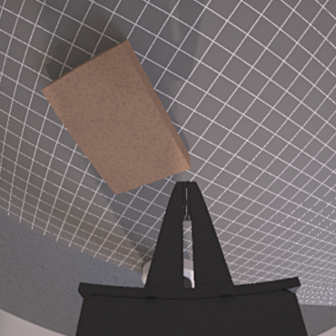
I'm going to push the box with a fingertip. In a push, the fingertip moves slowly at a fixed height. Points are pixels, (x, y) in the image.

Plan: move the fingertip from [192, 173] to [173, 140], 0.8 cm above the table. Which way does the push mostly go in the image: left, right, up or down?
up

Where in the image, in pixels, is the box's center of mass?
[118, 125]

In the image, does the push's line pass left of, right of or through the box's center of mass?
Right of it

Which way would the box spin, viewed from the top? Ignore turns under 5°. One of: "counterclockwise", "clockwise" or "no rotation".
counterclockwise
